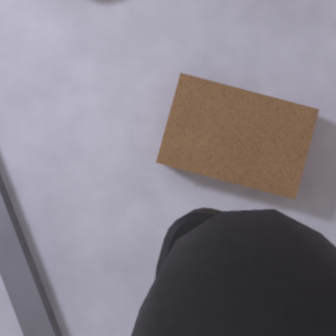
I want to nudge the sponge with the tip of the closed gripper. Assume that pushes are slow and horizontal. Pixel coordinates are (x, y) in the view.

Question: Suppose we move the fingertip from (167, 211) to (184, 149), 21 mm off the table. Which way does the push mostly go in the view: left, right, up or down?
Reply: up

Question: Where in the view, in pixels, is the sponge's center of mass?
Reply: (238, 137)

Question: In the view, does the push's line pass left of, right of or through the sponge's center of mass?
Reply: Left of it

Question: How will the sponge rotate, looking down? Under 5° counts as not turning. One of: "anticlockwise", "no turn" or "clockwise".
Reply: clockwise
